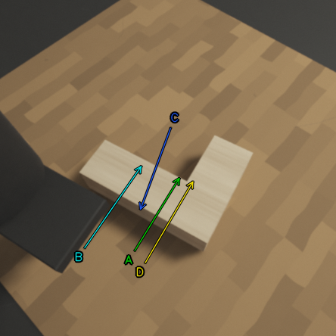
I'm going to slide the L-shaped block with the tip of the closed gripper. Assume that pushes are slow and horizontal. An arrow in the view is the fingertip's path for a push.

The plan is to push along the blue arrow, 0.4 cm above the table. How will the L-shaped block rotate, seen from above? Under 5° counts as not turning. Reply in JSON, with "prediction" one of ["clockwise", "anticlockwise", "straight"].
{"prediction": "anticlockwise"}
